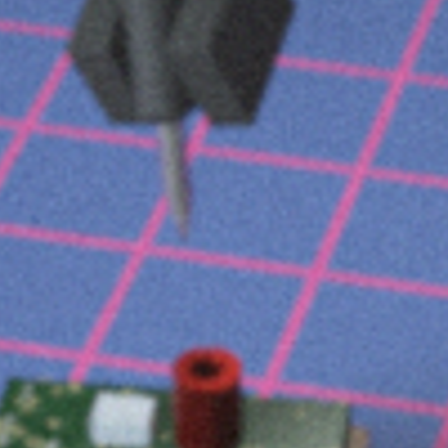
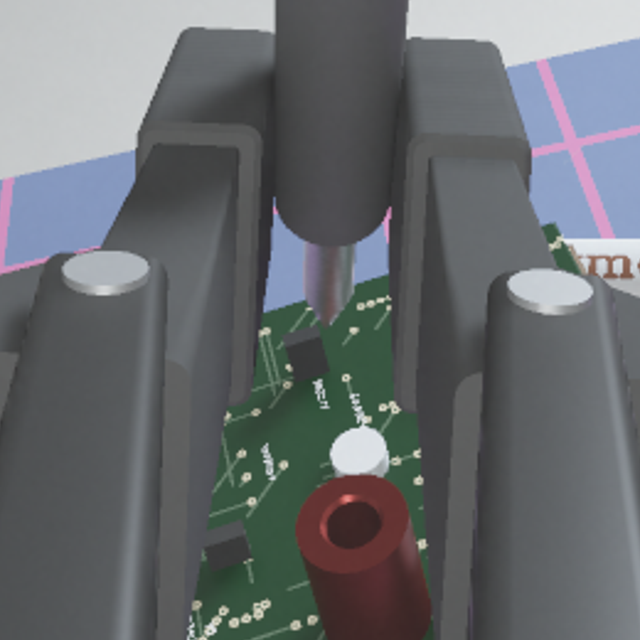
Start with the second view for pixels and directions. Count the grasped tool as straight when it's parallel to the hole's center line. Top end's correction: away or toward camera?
away
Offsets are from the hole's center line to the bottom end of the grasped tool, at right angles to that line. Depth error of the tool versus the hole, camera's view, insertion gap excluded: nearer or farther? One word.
farther
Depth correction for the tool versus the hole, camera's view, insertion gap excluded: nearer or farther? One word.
nearer
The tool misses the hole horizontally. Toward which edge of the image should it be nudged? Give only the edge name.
left
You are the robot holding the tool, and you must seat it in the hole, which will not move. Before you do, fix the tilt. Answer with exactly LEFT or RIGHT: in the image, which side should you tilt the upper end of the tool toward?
LEFT
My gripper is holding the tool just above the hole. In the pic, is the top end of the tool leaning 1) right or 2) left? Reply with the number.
1
